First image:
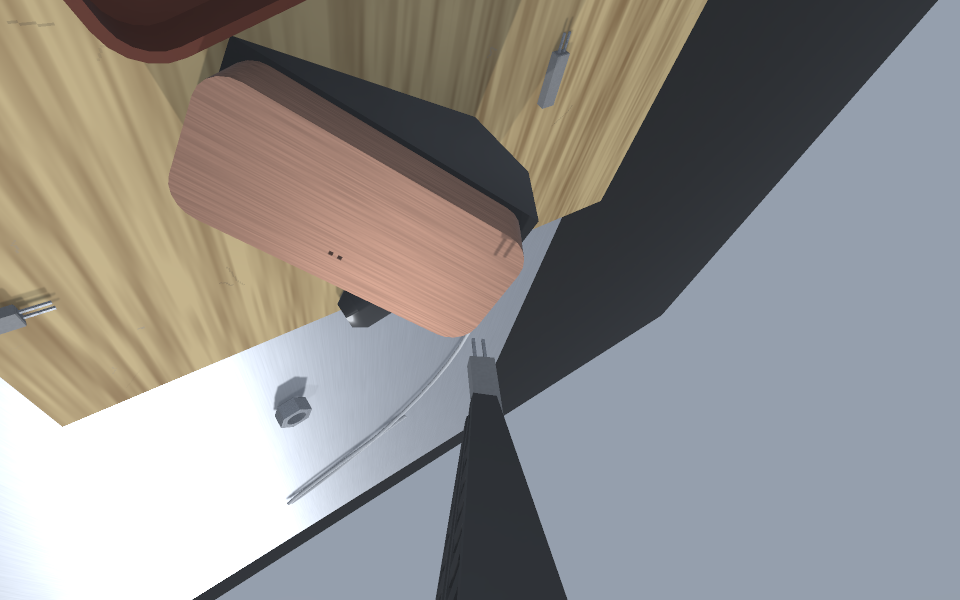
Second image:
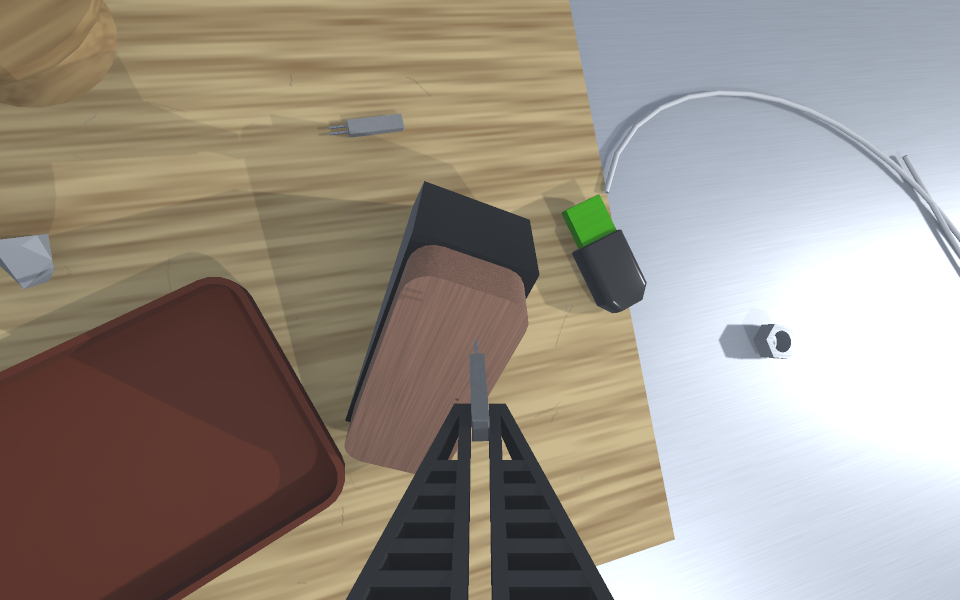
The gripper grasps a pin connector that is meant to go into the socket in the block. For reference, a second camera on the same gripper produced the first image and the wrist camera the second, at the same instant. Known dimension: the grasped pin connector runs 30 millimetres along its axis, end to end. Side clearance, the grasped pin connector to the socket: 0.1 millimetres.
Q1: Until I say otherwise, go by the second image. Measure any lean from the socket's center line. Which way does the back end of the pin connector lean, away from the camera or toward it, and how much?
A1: Toward the camera, 6 degrees.
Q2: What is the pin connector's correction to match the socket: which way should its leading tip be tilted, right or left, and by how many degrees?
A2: Right, 2 degrees
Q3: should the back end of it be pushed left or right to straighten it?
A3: left
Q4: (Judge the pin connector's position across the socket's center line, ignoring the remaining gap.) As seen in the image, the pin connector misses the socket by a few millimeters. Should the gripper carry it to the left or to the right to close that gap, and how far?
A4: To the left, 5 mm
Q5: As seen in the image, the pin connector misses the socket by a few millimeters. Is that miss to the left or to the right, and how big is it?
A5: To the right, 5 mm
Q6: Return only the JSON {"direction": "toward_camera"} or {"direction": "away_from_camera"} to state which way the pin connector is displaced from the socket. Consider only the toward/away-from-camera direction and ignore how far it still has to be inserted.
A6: {"direction": "toward_camera"}
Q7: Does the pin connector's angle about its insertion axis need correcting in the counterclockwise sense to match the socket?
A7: No.
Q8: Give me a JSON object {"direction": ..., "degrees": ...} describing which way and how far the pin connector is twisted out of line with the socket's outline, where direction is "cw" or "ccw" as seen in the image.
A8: {"direction": "ccw", "degrees": 22}
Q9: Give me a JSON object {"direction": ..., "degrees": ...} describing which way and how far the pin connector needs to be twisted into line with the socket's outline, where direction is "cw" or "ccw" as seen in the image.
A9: {"direction": "cw", "degrees": 22}
